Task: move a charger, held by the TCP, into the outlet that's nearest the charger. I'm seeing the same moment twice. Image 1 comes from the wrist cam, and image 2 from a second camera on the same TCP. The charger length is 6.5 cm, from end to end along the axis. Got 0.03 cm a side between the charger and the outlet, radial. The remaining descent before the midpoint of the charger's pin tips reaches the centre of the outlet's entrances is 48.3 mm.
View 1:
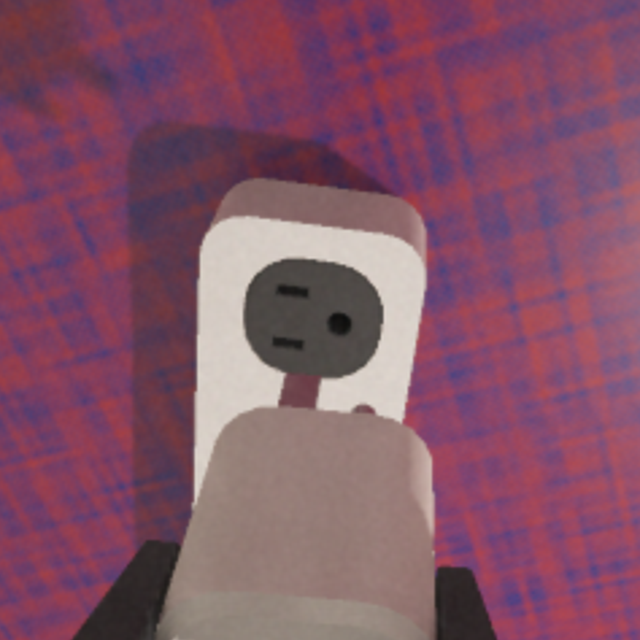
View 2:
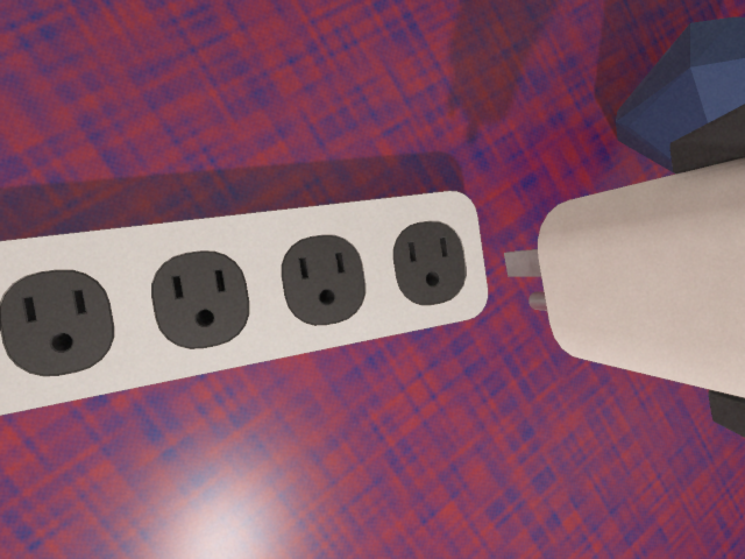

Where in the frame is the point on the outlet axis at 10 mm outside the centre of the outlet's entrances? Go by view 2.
(442, 261)

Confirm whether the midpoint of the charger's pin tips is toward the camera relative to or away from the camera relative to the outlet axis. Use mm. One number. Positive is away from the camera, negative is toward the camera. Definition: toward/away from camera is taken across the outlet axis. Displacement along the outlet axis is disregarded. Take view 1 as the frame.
-7.1

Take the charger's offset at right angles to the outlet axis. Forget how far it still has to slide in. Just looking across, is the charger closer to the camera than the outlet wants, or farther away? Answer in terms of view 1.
closer

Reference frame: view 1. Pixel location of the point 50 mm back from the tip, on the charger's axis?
(304, 596)

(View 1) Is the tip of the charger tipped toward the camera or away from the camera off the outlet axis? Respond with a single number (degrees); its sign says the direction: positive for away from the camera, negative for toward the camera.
1

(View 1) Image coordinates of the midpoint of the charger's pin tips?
(330, 411)

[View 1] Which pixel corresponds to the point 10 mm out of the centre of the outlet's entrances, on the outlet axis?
(308, 341)

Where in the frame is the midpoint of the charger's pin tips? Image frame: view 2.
(531, 278)

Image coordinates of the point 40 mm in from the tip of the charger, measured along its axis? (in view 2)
(678, 278)

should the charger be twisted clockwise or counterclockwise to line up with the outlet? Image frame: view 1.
clockwise

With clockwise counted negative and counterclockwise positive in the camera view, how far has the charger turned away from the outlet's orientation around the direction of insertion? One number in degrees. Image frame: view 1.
+3°

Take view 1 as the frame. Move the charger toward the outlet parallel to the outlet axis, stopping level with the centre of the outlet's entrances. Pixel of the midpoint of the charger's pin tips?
(347, 297)

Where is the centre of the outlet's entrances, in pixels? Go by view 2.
(430, 263)

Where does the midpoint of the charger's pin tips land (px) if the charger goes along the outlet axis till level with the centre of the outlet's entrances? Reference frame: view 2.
(449, 279)

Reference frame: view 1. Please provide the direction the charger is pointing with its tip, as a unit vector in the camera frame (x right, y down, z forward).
[0.05, -0.57, 0.82]

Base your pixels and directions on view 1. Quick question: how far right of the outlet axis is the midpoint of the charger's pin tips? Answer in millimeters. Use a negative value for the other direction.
6.6

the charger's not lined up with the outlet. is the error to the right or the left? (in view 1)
to the right

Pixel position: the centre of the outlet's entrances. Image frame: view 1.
(312, 320)
